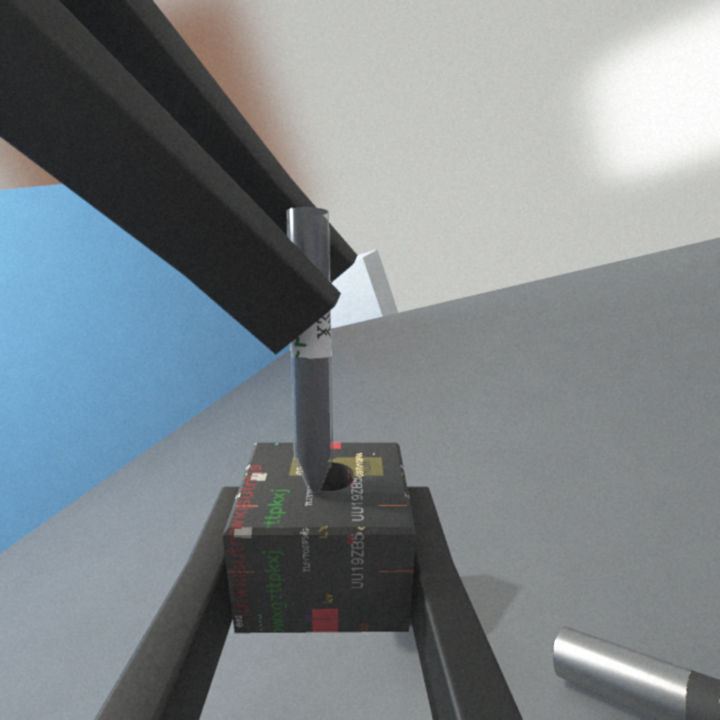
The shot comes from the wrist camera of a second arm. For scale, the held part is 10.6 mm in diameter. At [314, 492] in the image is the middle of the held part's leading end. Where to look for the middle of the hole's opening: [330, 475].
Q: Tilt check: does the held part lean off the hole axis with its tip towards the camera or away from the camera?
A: towards
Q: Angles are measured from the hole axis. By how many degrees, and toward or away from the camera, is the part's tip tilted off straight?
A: 16 degrees, toward the camera.
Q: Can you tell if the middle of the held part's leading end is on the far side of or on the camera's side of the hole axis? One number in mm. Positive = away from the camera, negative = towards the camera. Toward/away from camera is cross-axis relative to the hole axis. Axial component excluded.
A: -7.8
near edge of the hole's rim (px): [331, 491]
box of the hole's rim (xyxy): [306, 462, 354, 491]
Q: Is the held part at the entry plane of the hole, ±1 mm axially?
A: yes
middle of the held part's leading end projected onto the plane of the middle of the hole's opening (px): [314, 493]
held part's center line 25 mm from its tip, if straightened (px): [312, 410]
